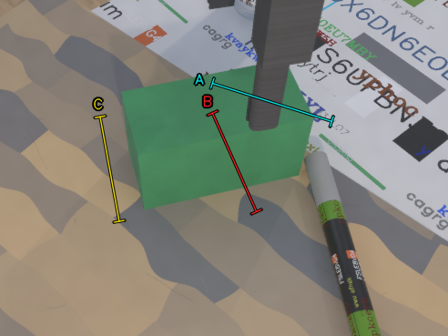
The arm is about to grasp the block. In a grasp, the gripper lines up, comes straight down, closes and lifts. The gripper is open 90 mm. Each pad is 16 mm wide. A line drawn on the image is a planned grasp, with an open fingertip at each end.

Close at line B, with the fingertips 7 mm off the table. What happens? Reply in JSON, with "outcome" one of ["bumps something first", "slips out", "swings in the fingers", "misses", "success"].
{"outcome": "success"}
